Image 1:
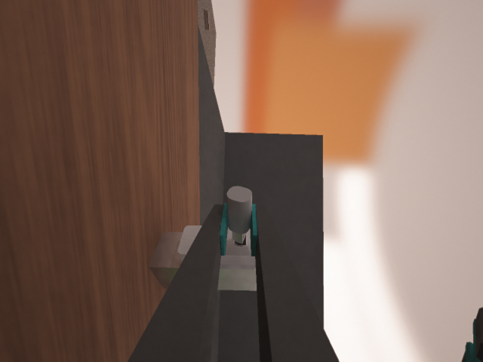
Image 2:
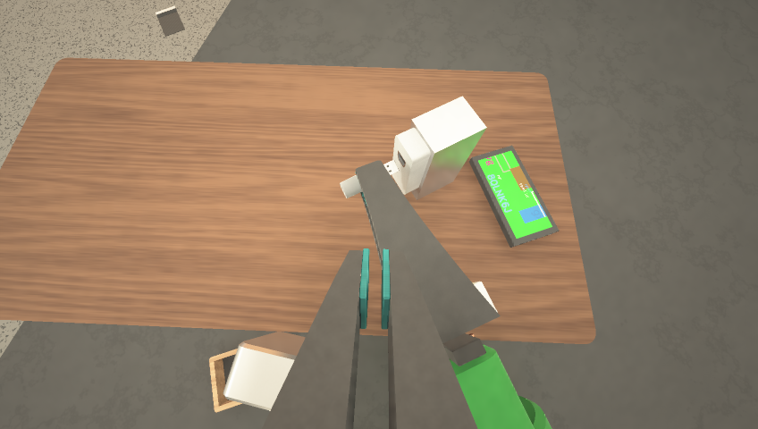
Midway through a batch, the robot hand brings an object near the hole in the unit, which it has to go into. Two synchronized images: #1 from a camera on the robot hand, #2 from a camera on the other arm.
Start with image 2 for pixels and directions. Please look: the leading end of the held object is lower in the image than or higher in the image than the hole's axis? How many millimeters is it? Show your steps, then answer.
Leading end at (395, 166), hole at (401, 159)
Gap along the axis ≈ 5.5 mm
Pushed straight in, it lands at (402, 162)
Its miss has a component of 3.0 px toward the bottom of the picture
Scale that way ≈ 1.5 px/mm
Offset = 3.0 / 1.5 = 2.0 mm
Answer: lower, 2.0 mm

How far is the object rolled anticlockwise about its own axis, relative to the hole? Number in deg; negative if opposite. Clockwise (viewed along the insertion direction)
-21
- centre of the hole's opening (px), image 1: (240, 239)
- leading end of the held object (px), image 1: (239, 237)
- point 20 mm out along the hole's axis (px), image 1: (241, 221)
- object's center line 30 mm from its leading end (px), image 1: (239, 205)
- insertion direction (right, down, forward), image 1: [-0.03, 0.77, 0.64]
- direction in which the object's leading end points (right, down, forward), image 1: [-0.02, 0.77, 0.63]
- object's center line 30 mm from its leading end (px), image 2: (355, 185)
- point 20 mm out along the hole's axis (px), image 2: (375, 172)
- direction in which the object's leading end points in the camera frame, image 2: [0.89, -0.44, 0.13]
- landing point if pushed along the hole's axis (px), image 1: (238, 241)
